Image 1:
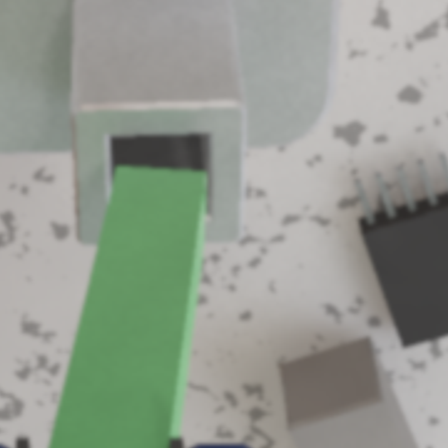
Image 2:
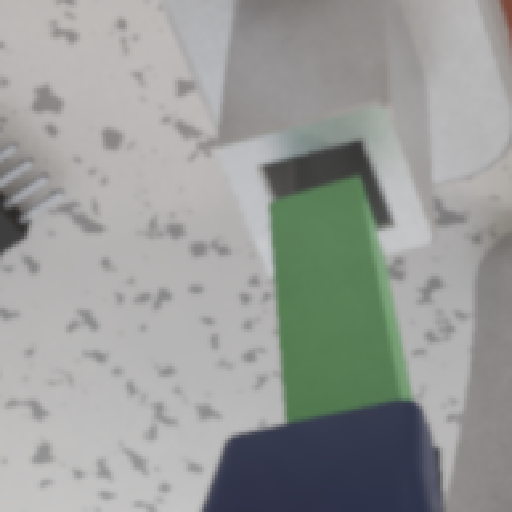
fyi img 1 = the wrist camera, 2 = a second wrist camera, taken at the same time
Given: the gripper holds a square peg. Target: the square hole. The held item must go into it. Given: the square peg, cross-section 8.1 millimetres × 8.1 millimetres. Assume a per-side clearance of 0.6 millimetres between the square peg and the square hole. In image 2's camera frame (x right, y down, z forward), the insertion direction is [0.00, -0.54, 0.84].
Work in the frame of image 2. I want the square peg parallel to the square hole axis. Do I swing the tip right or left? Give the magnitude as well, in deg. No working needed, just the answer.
4.5° right
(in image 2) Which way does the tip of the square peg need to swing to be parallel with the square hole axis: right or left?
right
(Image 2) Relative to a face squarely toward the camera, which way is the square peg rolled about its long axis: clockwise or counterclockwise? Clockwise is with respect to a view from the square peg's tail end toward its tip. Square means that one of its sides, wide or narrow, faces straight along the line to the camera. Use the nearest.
counterclockwise
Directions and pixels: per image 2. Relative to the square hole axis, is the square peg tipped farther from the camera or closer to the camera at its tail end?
closer
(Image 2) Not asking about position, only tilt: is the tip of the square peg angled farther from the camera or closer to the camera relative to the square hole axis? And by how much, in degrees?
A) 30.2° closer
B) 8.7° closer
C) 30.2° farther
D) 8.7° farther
D
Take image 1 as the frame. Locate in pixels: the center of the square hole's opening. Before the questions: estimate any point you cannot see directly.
(159, 178)
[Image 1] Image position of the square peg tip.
(160, 208)
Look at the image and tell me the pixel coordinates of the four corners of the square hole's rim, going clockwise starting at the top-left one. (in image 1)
(108, 137), (209, 135), (208, 217), (111, 219)
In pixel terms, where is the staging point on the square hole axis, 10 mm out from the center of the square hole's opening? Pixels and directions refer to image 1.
(162, 241)
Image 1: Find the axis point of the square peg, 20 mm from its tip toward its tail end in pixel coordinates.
(138, 326)
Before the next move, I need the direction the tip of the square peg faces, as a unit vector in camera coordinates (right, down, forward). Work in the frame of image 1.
[0.12, -0.43, 0.90]
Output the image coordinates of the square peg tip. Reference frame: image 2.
(326, 229)
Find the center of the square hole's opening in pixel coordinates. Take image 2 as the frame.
(327, 196)
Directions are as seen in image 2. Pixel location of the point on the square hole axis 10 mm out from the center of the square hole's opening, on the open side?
(325, 264)
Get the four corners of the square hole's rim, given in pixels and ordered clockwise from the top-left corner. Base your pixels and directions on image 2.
(260, 167), (361, 141), (392, 224), (294, 249)
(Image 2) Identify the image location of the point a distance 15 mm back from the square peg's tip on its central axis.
(339, 317)
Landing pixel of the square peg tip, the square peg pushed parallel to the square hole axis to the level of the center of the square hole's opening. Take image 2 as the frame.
(327, 195)
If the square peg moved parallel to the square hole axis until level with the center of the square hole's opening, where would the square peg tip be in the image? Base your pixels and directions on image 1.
(158, 177)
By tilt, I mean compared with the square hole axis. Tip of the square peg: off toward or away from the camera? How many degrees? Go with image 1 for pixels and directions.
Away, 7.4°
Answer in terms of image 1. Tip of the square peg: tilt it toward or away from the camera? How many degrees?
Toward, 7.4°
